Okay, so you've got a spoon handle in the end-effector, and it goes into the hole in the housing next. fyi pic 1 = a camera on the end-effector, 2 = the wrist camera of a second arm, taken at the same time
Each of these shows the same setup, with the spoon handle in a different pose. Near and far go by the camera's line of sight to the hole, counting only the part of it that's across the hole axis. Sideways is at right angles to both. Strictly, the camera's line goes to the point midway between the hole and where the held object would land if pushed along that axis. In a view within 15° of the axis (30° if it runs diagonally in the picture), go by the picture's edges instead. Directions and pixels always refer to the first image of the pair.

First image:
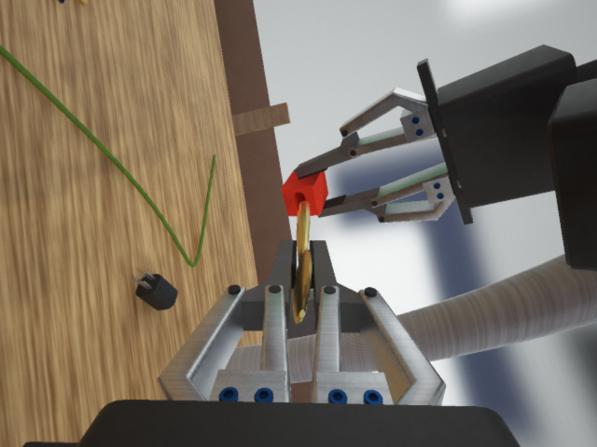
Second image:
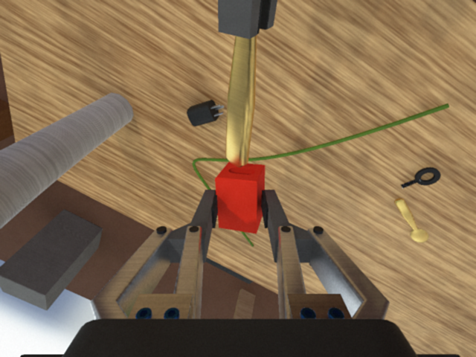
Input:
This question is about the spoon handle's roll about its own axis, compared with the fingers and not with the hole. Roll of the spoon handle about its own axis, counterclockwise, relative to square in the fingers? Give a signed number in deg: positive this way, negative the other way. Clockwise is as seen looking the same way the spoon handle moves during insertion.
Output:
-12
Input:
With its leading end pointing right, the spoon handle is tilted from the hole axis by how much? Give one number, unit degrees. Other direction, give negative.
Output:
-8
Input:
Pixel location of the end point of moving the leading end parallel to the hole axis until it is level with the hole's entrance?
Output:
(305, 204)

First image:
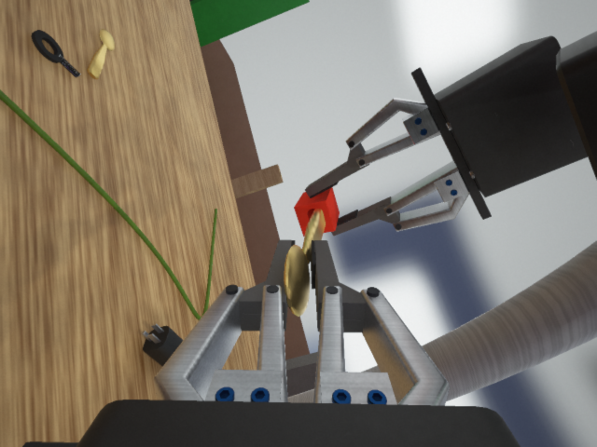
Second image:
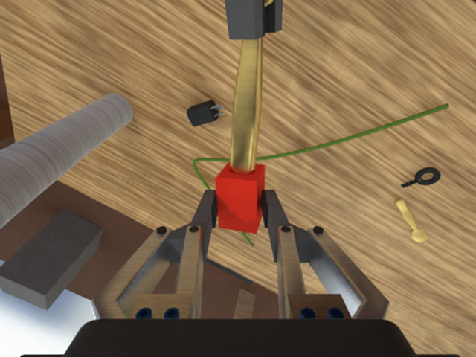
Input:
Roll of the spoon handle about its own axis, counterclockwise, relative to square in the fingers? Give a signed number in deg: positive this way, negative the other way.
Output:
+16
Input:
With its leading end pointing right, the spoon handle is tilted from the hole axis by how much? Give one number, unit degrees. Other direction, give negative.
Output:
0
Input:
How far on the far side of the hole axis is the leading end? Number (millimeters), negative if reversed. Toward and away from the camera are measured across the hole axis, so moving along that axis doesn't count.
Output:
-4.0
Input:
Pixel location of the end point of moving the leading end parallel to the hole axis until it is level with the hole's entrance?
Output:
(320, 216)

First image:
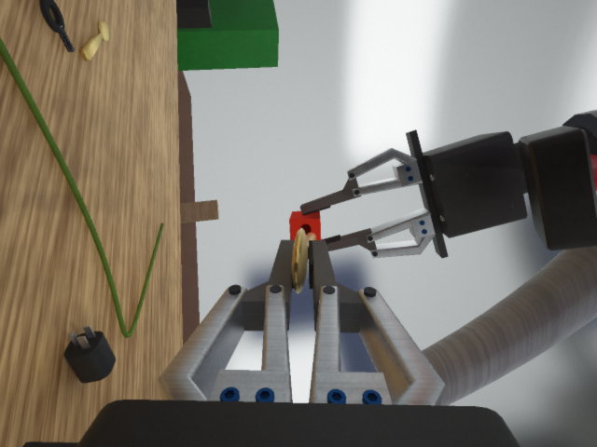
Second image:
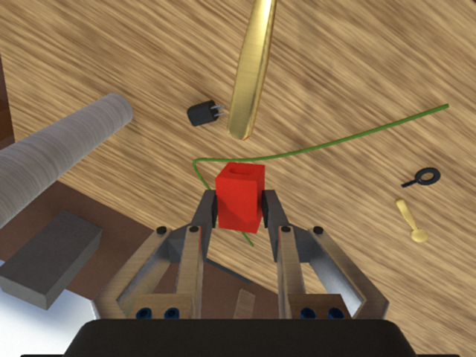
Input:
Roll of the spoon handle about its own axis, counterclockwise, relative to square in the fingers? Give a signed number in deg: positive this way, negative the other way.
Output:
-1
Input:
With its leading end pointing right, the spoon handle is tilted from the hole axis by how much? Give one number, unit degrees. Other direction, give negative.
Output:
+3
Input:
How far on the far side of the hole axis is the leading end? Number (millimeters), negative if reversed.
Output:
+0.2
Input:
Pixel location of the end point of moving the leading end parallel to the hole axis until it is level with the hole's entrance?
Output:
(311, 234)

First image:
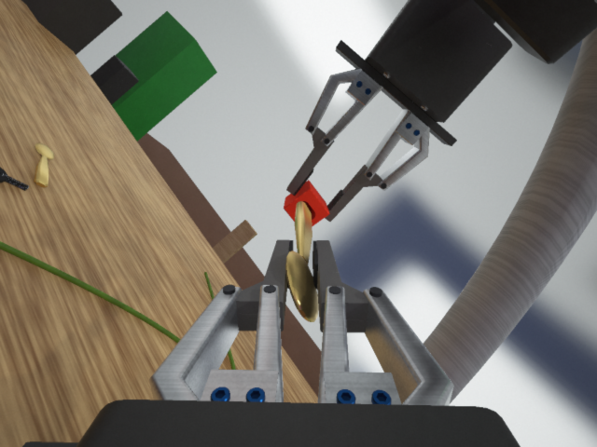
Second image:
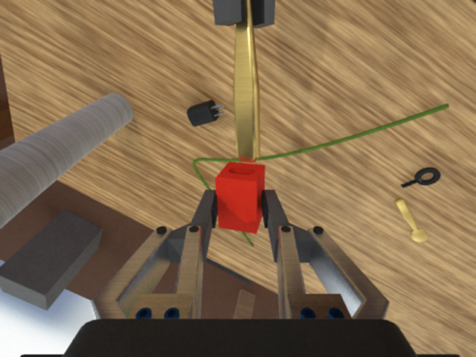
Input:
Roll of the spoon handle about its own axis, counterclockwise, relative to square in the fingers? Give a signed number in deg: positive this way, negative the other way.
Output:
+30
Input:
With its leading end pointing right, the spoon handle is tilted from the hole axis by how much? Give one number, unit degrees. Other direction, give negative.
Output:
+1
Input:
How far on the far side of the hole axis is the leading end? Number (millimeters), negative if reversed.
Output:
-3.7
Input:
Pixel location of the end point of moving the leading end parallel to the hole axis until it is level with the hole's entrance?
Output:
(303, 206)

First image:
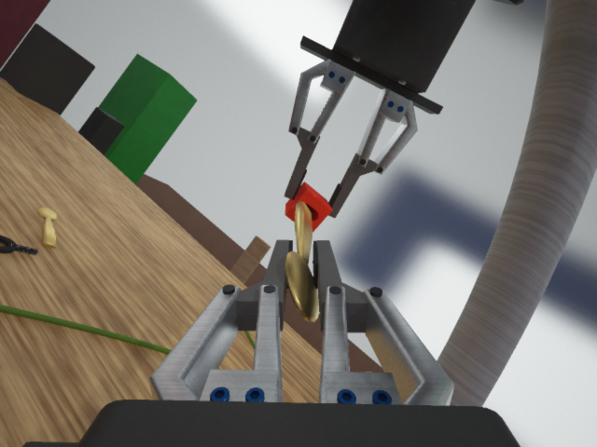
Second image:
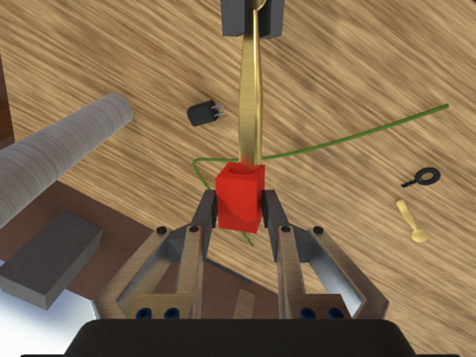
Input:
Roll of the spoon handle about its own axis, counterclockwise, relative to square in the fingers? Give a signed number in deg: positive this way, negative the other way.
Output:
+31
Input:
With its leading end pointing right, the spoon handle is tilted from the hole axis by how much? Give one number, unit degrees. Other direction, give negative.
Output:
+4
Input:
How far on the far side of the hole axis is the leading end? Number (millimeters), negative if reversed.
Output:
-4.2
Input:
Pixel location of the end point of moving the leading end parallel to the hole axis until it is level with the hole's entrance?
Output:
(303, 208)

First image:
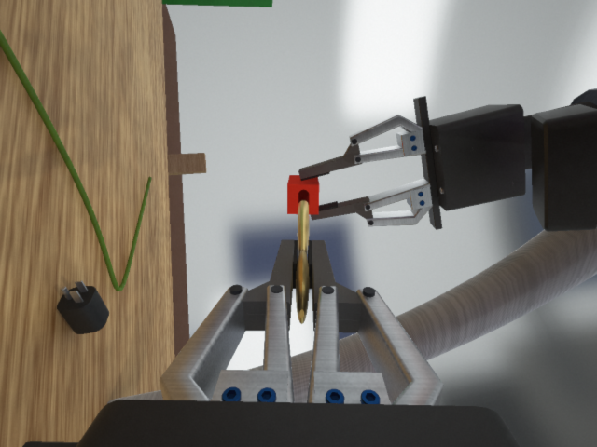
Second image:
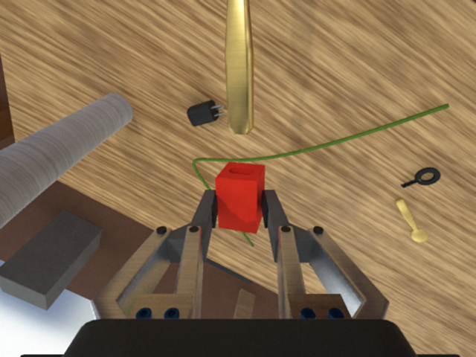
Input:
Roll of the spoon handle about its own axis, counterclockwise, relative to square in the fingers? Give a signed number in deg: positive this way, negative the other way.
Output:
0
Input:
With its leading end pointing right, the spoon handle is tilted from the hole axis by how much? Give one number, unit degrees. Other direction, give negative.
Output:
0
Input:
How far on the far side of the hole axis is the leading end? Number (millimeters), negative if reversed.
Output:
0.0
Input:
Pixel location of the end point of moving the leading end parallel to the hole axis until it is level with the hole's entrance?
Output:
(303, 199)
